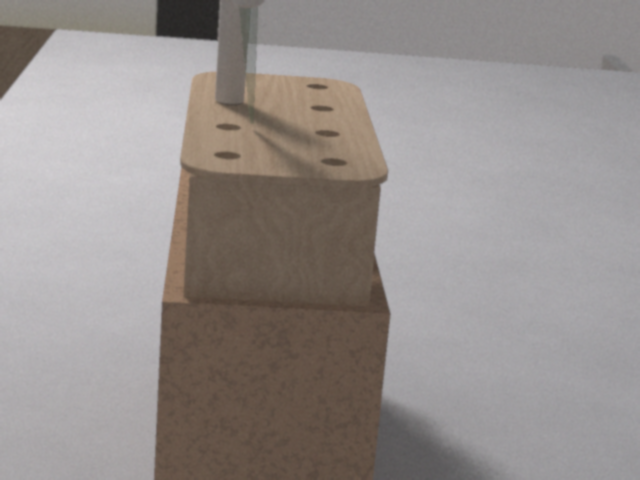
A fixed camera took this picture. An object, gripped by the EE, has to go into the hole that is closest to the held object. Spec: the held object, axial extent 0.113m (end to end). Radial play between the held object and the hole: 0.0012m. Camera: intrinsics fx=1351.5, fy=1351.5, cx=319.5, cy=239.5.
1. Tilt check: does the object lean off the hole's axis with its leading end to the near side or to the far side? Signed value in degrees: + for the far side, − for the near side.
8
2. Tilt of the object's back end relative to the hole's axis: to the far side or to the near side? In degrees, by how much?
Near side, 8°
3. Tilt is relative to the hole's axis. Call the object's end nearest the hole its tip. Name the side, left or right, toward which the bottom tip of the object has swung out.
right
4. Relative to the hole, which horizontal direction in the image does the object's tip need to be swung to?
Left
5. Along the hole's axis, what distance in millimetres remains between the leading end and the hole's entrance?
2.2 mm
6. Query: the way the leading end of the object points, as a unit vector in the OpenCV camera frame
[0.00, 0.89, 0.46]
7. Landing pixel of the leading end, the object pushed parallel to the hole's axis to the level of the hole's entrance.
[251, 129]
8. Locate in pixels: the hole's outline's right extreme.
[241, 127]
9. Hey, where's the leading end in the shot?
[252, 123]
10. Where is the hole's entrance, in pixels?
[228, 127]
